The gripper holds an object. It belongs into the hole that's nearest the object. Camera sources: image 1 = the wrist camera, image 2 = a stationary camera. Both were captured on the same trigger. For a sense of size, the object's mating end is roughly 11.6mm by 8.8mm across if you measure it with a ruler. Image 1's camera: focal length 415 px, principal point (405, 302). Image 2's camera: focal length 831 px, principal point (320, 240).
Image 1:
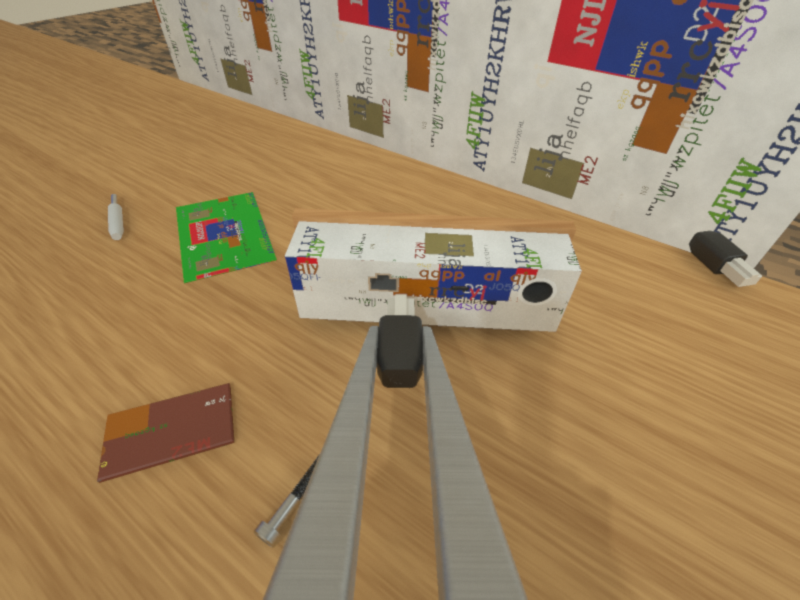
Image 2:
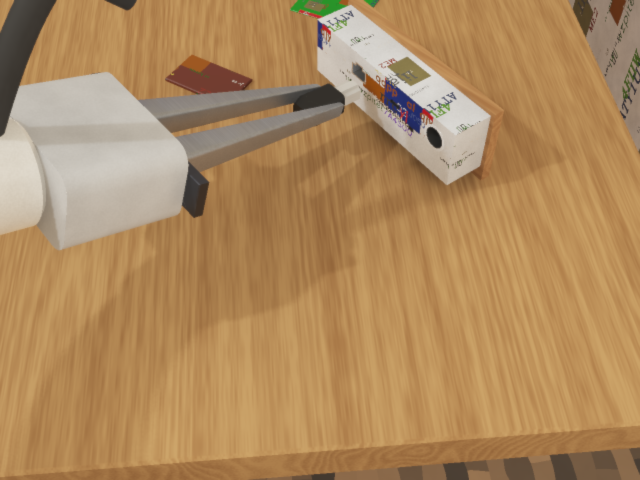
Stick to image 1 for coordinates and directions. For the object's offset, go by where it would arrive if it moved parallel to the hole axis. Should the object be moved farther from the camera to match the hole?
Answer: No
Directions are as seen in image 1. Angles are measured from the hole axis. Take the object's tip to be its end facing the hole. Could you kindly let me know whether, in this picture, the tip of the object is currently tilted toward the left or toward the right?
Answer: The tip is tilted toward the left.
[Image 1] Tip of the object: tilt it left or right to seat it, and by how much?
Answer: Right by 2.6°
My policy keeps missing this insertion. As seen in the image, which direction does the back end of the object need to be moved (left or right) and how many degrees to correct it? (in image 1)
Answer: Left, 2.6 degrees
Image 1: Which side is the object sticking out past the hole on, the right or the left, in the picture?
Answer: right
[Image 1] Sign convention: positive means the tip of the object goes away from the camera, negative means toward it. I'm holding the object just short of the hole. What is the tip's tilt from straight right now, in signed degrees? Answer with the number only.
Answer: 5.2
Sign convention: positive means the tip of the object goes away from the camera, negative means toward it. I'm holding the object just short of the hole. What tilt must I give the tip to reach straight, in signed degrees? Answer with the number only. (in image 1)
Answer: -5.2
